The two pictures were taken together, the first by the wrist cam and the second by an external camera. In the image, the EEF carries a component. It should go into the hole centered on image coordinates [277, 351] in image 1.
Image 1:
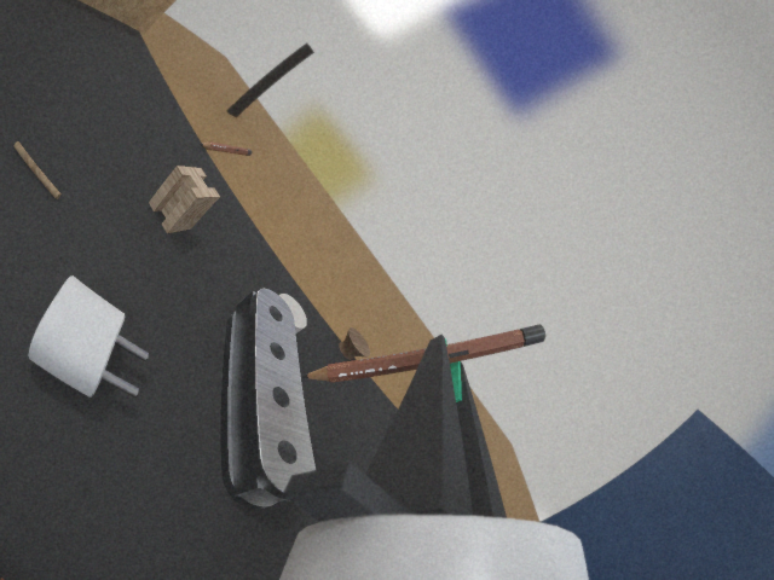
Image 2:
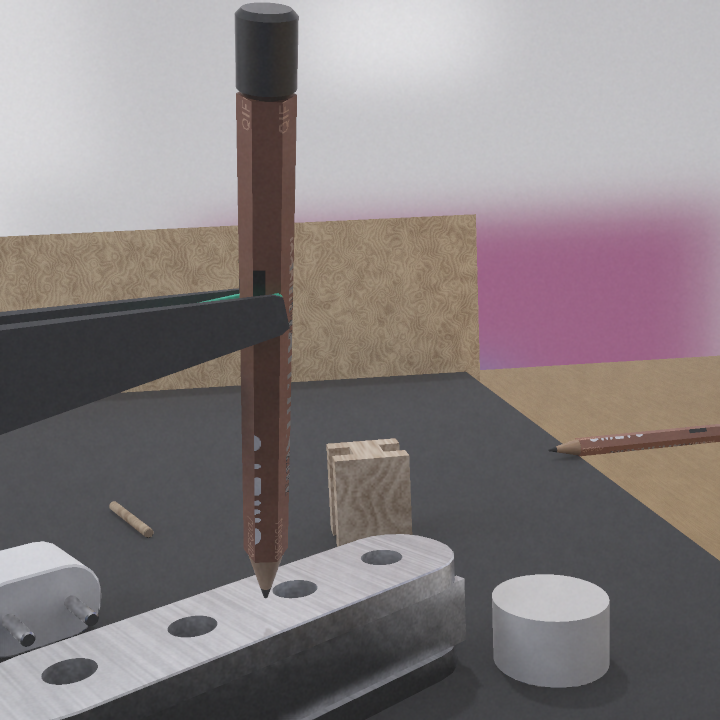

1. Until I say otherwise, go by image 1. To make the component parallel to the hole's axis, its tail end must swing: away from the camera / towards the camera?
Towards
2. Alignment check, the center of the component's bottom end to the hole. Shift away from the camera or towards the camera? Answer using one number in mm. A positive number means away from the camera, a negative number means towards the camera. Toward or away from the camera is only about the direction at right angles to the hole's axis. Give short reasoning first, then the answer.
Image 1: leading end at [302, 376], hole at [277, 351]
Image 2: leading end at [265, 596], hole at [294, 588]
Let g be the gap along the axis, d the offset away from image 1's camera, and s the offset downward in image 1
s ≈ 19.4 mm
In image 1 it looks 2.4 mm out along the axis: 0.83 g + 0.56 d - 0.04 s = 2.4
In image 2 it looks -7.0 mm across the axis (right is positive): 0.99 d - 0.16 s = -7.0
Solving: g = 6.5 mm, d = -3.9 mm
So: 3.9
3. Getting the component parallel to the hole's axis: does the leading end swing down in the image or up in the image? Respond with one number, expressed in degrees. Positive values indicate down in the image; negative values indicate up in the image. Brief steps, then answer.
Leading end at [302, 376]
50 mm back along its center line: [392, 363]
If it were straight, that would be at [374, 329]
The difference has a component of 40.5 px down in the image
At about 1.97 px/mm, that's 40.5 / 1.97 = 20.6 mm
Its tail end leans asin(20.6 / 50) = 24° that way, so its leading end points up in the image
So: 24
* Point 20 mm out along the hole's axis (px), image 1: [302, 333]
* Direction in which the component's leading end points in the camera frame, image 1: [-0.98, 0.18, 0.05]
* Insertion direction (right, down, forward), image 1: [-0.80, 0.56, 0.19]
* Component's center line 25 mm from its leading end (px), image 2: [265, 519]
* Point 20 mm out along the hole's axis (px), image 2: [290, 514]
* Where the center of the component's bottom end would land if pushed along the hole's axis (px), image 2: [267, 622]
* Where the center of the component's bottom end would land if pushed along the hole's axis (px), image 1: [294, 381]
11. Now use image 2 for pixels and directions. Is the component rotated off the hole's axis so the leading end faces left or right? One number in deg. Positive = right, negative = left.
-3
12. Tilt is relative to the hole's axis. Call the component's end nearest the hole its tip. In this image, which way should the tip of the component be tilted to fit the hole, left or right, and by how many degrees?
Right, 3 degrees
